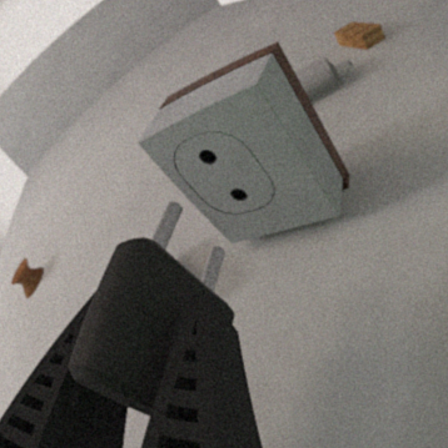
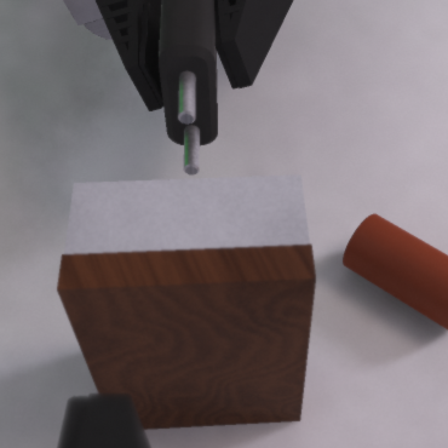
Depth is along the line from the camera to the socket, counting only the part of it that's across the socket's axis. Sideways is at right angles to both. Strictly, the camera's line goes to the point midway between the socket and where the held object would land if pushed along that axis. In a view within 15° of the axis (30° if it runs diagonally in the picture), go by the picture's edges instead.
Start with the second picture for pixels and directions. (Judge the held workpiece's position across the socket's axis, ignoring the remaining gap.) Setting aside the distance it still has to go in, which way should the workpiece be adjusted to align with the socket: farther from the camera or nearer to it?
Farther
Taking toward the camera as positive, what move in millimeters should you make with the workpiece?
-6.9 mm
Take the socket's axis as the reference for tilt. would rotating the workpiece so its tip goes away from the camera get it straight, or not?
no
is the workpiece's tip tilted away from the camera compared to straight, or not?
yes
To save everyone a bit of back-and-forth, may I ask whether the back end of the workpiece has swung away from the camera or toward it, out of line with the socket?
Toward
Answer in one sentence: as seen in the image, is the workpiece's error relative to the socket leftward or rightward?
Its error is leftward.
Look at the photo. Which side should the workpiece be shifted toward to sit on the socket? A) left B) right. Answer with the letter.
B
